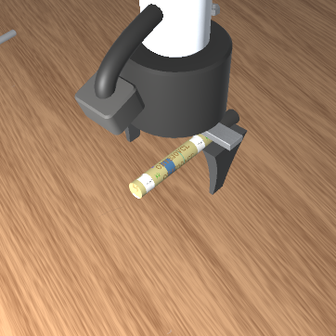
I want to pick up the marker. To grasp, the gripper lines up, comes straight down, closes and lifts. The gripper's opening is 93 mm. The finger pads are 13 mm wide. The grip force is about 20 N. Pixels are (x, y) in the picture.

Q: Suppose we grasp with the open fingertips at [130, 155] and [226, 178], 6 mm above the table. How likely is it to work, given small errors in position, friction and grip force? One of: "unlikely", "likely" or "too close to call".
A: too close to call
